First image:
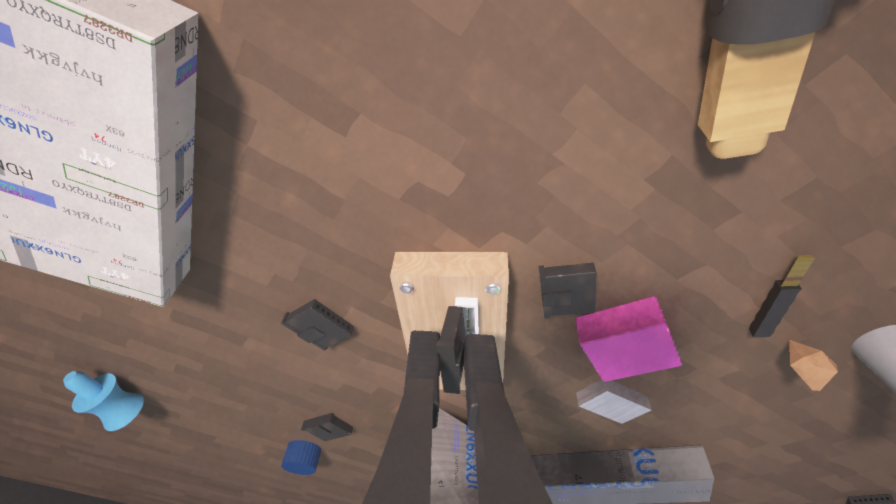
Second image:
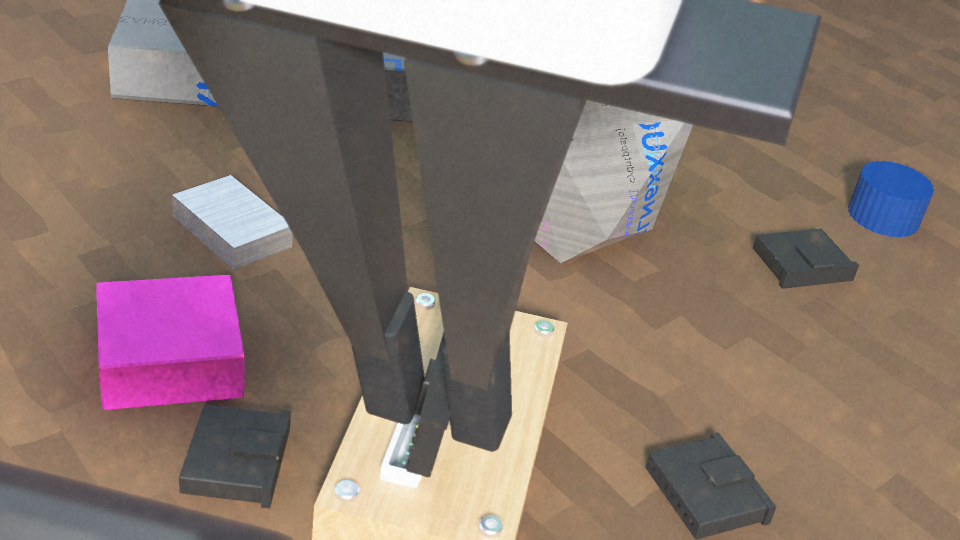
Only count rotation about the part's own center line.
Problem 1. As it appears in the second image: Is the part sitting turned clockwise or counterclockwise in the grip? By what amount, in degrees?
11 degrees counterclockwise

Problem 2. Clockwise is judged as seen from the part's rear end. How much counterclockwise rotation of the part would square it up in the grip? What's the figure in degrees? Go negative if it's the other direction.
-11

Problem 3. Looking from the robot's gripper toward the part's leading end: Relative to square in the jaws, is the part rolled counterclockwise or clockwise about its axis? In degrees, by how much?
11 degrees counterclockwise

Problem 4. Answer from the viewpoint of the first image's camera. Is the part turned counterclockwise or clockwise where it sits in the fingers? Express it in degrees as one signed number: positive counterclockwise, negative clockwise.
+11
